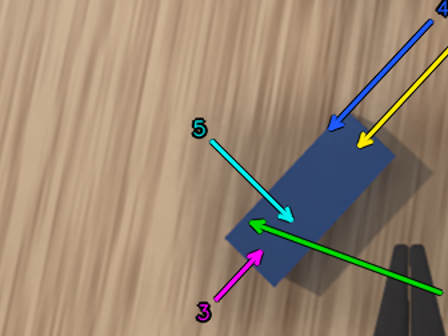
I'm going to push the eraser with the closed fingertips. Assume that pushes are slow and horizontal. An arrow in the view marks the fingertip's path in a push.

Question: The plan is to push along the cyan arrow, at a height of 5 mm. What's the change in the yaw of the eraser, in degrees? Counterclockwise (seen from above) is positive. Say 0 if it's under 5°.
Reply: 36
